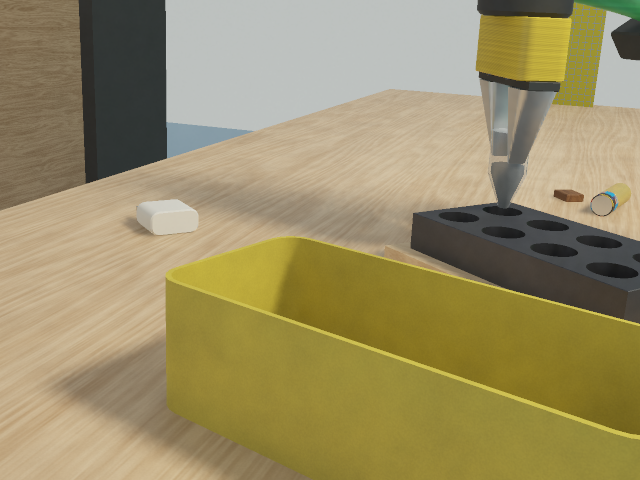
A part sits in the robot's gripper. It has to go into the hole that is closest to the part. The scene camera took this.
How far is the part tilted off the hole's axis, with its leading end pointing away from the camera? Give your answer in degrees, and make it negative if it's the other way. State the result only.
-0.1

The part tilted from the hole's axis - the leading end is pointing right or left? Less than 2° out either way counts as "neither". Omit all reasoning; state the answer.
neither

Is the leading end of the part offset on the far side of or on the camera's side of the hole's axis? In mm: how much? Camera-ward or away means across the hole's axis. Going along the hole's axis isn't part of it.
Hard to tell from this view: somewhere between 9.0 mm to the camera's side and 5.0 mm to the far side. I'd look again from closer, or from another side.
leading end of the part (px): (503, 207)
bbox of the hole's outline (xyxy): [482, 206, 522, 216]
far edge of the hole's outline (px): (502, 206)
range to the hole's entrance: 60.2 cm
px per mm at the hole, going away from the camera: 0.3
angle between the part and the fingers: 0.3°
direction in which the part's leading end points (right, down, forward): [-0.05, 0.96, 0.28]
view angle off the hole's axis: 76.7°

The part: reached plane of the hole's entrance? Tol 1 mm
no
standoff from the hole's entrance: 3.0 mm
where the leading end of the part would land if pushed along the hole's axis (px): (502, 211)
